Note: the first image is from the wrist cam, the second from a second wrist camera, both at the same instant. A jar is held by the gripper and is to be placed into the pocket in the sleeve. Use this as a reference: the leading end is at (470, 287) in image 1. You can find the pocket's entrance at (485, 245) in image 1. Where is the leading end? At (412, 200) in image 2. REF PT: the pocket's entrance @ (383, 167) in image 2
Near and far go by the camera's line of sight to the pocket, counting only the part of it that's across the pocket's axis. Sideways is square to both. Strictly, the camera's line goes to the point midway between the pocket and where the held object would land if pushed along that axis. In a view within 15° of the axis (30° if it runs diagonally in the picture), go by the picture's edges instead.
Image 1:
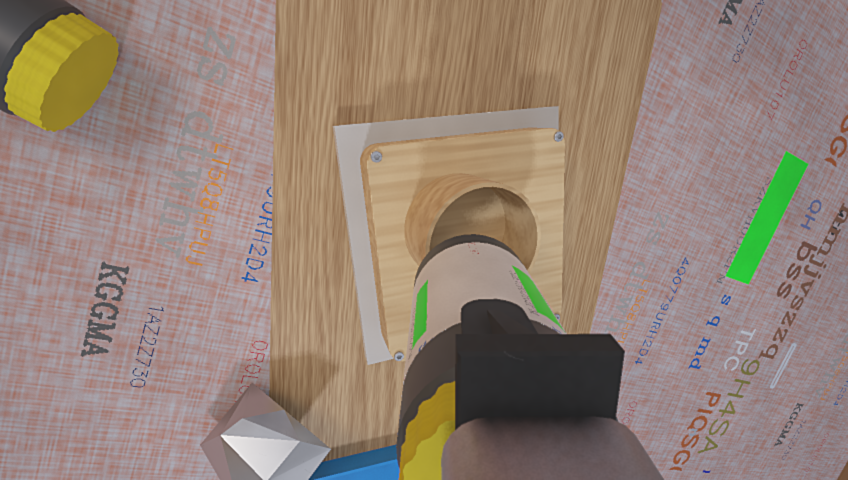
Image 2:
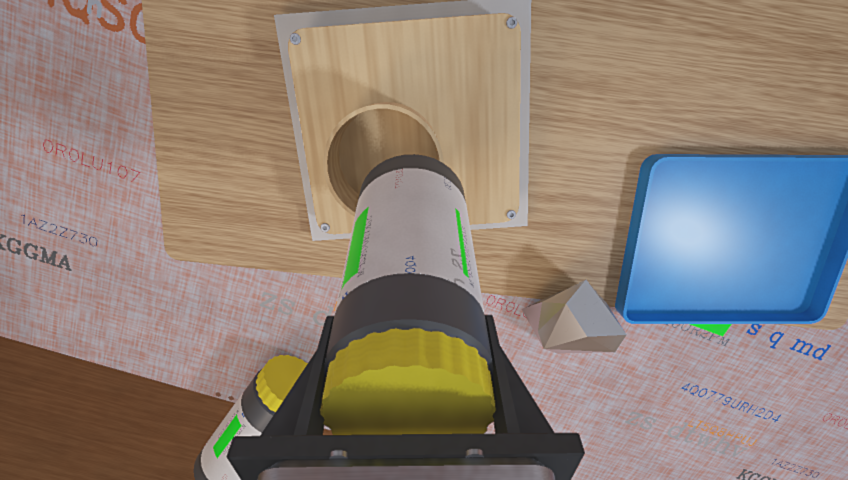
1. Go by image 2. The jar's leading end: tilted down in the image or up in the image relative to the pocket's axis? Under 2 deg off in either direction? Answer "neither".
up
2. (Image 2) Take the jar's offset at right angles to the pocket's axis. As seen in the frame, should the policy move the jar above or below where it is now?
Above
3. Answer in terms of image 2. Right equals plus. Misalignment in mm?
15.3 mm
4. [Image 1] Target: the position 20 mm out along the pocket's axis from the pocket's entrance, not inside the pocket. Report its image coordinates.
(504, 257)
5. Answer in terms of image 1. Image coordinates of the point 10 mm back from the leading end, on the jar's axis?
(472, 295)
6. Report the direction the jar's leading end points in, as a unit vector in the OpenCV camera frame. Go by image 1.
[0.02, -0.28, 0.96]
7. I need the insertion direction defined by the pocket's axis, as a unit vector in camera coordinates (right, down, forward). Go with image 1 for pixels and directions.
[-0.30, -0.26, 0.92]
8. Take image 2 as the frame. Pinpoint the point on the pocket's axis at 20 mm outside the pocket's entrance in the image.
(380, 174)
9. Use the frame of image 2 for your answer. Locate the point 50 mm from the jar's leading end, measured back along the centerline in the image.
(411, 265)
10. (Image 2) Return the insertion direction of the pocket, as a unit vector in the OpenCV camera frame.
[-0.01, -0.34, 0.94]
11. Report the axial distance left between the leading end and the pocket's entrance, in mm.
13.8 mm
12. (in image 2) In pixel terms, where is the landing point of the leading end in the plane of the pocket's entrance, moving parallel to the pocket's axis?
(412, 193)
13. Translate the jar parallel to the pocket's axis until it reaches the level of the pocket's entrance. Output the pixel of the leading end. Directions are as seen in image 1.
(459, 277)
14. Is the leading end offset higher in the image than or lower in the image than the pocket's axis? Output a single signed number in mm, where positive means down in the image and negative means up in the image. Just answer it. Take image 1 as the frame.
20.9
